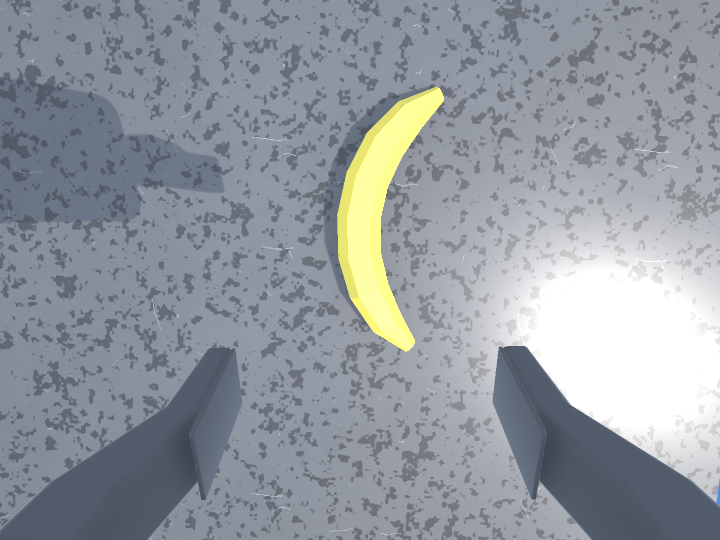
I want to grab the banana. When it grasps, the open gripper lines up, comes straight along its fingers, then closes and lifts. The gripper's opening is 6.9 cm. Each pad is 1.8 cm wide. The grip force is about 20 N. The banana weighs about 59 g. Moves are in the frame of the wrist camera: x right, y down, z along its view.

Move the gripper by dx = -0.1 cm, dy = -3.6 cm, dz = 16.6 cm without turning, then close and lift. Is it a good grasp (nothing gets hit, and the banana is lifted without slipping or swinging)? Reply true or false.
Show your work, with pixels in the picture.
Open fingertips: [305, 258] and [415, 257]
Their height above the table: 0.8 cm
Way in: clear.
The fingers overlap it by 1.7 cm from their tips.
Width at the pads: 2.8 cm
Once gripped, the pads press on it about 5° from head-on.
Weight: about 59 g
Center of mass: [375, 219]
The pads can hold that.
Answer: true

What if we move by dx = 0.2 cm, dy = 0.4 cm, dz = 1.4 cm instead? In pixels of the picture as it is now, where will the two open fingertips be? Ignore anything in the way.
[257, 378] and [487, 377]

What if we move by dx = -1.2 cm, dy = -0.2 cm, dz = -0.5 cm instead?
[187, 372] and [454, 371]

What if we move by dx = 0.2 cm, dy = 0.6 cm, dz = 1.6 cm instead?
[259, 383] and [486, 382]

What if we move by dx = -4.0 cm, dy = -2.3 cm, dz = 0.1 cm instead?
[92, 289] and [346, 287]

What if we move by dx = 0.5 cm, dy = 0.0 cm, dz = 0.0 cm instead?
[256, 376] and [512, 374]

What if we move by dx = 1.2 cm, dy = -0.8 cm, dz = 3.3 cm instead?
[300, 332] and [504, 330]

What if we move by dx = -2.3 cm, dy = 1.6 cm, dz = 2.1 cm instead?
[184, 412] and [403, 411]

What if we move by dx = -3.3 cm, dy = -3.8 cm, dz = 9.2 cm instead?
[219, 250] and [366, 249]
